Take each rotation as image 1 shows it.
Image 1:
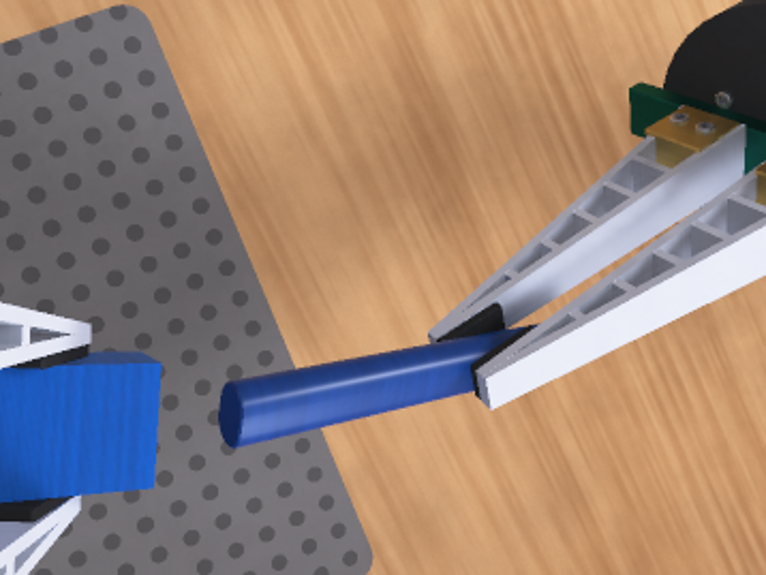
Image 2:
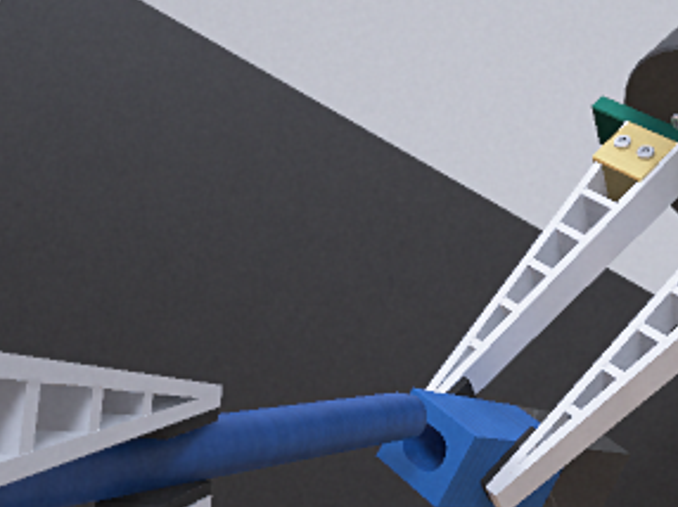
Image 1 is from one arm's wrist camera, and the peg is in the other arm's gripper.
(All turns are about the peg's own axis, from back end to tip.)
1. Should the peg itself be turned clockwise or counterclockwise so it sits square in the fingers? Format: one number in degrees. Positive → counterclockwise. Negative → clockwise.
0.0
